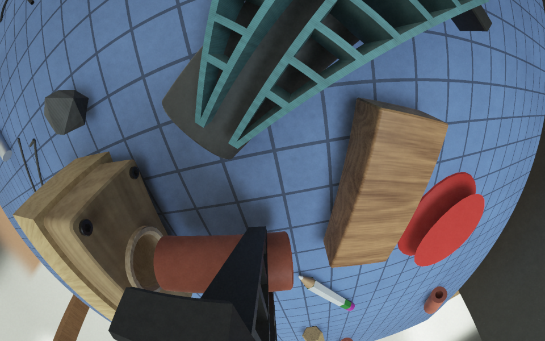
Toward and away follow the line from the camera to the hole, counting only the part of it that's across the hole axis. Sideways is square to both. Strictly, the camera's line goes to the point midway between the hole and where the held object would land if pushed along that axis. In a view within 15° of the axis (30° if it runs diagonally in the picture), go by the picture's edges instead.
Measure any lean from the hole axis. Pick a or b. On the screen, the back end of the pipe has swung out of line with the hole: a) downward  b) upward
b
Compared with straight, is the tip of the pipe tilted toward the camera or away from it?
The tip is tilted 4° toward the camera.
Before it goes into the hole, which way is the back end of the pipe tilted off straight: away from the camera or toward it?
The back end is tilted 4° away from the camera.
